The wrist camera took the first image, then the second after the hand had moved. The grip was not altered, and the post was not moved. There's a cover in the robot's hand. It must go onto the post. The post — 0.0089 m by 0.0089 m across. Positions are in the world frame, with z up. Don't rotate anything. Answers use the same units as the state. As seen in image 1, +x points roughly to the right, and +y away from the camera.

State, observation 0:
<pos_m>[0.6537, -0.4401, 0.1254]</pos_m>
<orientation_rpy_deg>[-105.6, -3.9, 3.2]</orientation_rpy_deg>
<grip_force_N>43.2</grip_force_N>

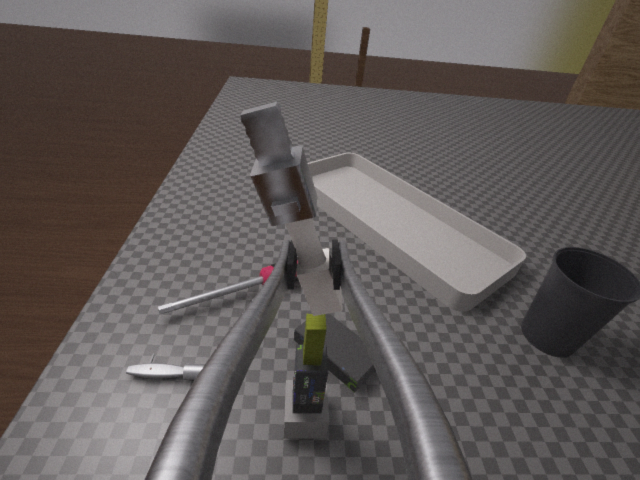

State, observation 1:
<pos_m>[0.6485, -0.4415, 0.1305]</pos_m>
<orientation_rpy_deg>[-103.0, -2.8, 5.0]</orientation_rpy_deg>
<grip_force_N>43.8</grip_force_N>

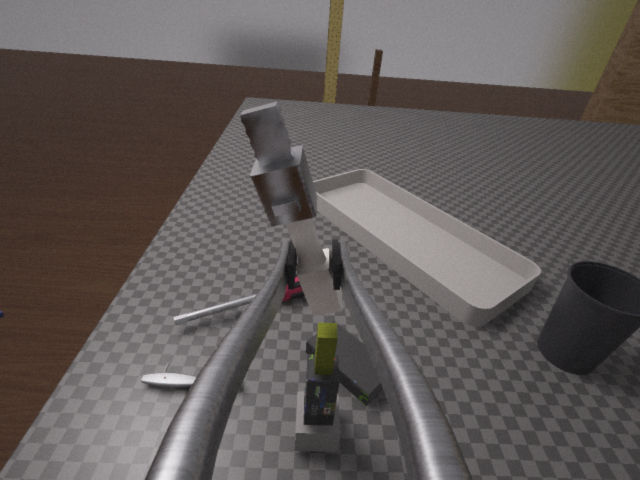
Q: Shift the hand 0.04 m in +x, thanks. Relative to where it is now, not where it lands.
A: [0.0400, 0.0000, 0.0000]
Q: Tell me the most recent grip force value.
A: 43.8 N
